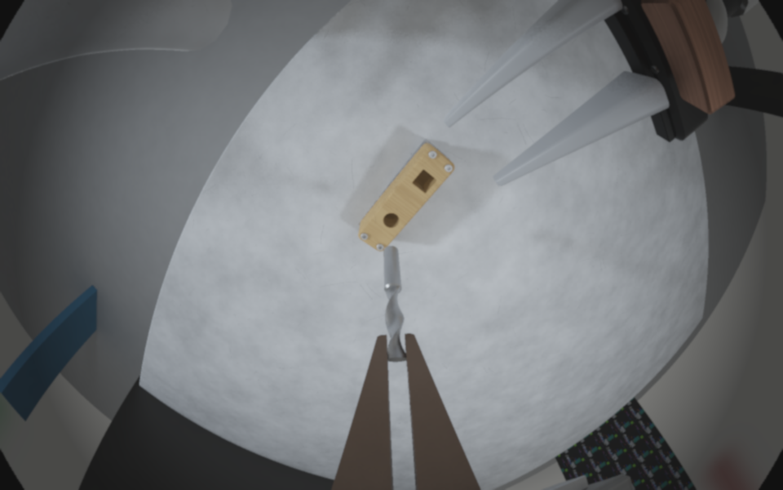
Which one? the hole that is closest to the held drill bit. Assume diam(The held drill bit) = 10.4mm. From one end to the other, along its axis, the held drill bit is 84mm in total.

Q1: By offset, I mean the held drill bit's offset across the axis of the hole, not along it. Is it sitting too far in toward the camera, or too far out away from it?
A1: Too far out away from it

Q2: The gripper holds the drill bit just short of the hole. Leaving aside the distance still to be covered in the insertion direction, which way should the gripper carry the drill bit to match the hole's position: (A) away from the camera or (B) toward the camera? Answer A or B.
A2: B

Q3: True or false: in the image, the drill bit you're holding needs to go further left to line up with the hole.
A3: False

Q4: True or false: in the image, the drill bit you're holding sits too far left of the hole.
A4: True

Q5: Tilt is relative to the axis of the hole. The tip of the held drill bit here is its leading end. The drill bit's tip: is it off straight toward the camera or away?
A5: Toward, by 9°.

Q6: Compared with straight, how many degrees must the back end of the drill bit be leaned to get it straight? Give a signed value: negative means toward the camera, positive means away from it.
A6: -9°

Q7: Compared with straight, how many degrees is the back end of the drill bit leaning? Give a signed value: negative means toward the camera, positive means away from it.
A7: +9°
